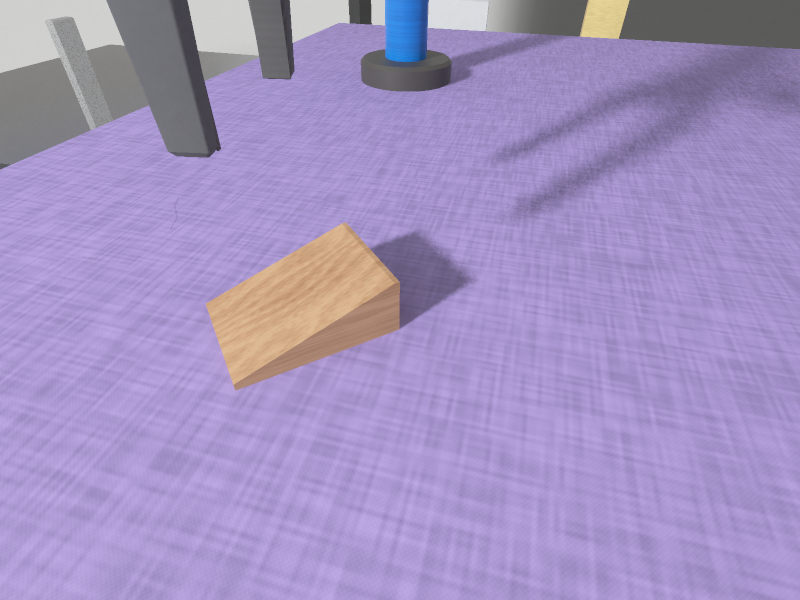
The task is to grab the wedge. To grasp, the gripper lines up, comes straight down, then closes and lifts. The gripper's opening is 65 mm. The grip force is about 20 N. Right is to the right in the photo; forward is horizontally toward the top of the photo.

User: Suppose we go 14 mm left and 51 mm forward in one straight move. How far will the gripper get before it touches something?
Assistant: All the way
